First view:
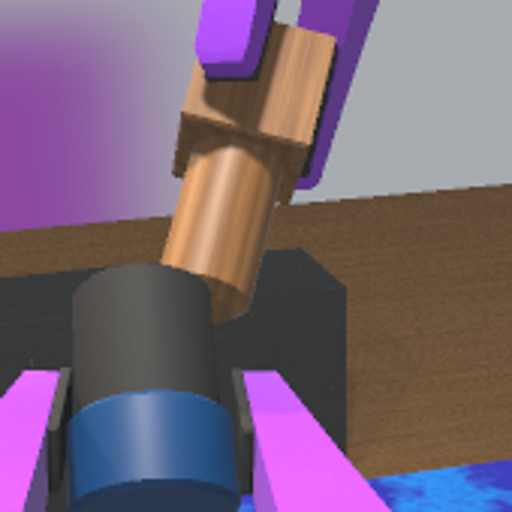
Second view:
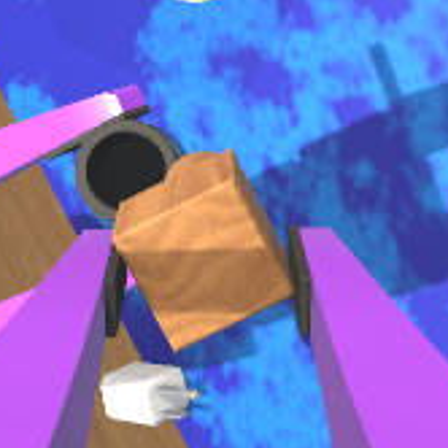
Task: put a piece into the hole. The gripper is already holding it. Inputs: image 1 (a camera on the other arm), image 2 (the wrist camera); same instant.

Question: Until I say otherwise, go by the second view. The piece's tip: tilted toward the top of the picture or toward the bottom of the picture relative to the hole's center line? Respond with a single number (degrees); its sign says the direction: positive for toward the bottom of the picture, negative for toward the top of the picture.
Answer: -18
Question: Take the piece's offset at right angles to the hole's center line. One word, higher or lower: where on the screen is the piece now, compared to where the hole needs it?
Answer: lower
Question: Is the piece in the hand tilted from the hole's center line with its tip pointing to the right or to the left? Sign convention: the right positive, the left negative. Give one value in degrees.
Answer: -2
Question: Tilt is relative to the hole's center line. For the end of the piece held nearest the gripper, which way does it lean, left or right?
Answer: right
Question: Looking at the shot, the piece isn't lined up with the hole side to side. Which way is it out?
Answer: Right
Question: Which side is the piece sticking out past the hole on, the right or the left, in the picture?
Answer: right
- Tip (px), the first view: x=199, y=308
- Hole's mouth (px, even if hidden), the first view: x=141, y=297
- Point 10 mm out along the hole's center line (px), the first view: x=137, y=231
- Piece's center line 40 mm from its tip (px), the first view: x=261, y=68
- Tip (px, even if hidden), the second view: x=204, y=188
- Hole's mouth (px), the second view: x=125, y=171
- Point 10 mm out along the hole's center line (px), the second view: x=119, y=166
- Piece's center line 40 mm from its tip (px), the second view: x=204, y=262
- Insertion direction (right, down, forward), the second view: [0.04, 0.02, 1.00]
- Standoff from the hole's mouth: 4 mm
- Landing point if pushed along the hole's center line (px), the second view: x=204, y=189
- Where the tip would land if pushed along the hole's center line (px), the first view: x=201, y=333
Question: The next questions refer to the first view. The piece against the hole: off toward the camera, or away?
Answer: away
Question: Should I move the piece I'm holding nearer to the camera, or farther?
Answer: I should move it nearer.
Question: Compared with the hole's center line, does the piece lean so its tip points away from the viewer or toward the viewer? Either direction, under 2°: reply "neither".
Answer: Away
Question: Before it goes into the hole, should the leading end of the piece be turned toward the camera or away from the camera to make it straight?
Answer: toward
